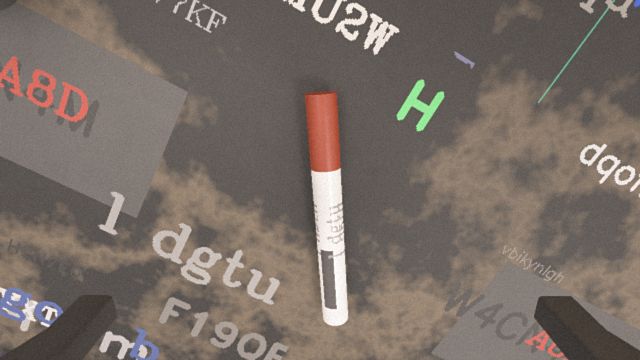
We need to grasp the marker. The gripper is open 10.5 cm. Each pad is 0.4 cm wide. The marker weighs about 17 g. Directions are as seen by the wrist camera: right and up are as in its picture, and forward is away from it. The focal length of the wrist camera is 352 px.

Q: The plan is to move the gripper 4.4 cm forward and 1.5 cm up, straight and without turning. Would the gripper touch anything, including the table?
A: No

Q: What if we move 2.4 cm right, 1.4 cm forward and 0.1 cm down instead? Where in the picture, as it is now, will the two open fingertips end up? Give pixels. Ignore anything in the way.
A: [224, 292] and [587, 292]

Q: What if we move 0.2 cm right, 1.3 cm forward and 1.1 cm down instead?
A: [150, 326] and [515, 327]

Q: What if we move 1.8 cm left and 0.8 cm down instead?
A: [46, 338] and [463, 339]

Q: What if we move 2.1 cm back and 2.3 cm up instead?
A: [53, 225] and [602, 225]

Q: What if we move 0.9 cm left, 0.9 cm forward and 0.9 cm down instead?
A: [102, 325] and [482, 326]
